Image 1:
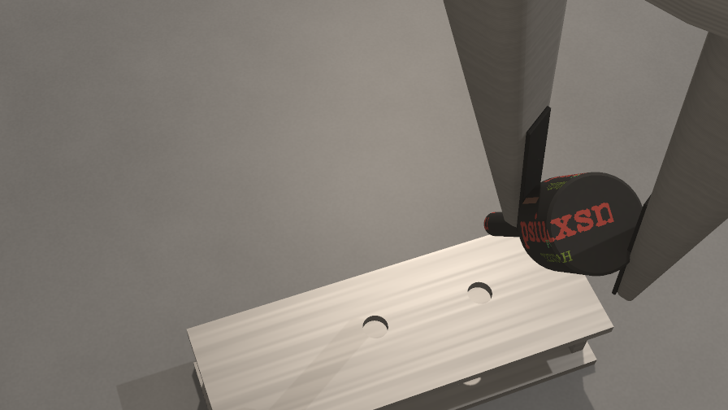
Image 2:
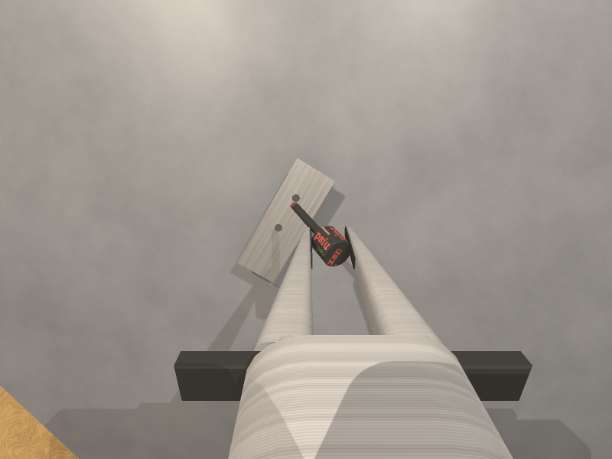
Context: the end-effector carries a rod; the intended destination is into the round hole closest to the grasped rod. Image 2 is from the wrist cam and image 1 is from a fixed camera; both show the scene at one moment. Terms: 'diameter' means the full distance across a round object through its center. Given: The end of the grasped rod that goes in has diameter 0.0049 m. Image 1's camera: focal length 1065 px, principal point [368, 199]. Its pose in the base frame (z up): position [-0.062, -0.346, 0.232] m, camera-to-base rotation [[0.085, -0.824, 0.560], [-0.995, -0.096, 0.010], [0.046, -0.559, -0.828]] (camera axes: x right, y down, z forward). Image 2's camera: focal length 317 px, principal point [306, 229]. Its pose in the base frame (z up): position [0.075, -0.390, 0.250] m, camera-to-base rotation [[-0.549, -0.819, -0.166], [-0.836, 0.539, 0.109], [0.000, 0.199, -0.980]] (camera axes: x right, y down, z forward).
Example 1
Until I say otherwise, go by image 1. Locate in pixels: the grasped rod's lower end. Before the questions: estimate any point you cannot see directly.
[495, 224]
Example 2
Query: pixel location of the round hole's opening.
[479, 292]
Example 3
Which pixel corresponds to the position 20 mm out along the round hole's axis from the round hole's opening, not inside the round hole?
[492, 247]
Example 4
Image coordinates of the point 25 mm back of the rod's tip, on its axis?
[534, 224]
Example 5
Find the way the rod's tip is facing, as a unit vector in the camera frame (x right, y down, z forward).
[-0.16, 0.02, 0.99]
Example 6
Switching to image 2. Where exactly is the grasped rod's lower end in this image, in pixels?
[294, 205]
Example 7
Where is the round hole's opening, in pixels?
[295, 198]
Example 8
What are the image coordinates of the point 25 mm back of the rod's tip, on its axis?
[311, 224]
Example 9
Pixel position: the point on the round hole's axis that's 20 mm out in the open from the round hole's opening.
[294, 201]
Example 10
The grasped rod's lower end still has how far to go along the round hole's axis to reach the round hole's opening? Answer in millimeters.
31 mm
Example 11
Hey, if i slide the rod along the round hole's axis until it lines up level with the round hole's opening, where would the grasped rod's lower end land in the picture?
[295, 200]
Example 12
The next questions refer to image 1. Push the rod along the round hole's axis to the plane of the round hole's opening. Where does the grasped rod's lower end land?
[475, 297]
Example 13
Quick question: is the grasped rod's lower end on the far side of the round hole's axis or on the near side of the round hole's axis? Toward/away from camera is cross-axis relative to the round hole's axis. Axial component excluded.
Near side
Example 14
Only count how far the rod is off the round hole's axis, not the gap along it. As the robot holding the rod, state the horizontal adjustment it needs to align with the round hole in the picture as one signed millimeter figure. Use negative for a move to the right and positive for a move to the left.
-1 mm
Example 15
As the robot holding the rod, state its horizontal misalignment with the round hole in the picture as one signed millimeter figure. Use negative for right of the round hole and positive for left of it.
+1 mm
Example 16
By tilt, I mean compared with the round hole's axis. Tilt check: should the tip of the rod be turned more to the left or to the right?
right
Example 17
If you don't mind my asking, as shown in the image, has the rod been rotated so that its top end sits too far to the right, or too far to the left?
Its top end sits 16° too far to the right.
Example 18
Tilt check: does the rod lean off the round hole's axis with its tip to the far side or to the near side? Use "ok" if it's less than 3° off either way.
Far side
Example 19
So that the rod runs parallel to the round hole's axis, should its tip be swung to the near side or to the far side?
Near side
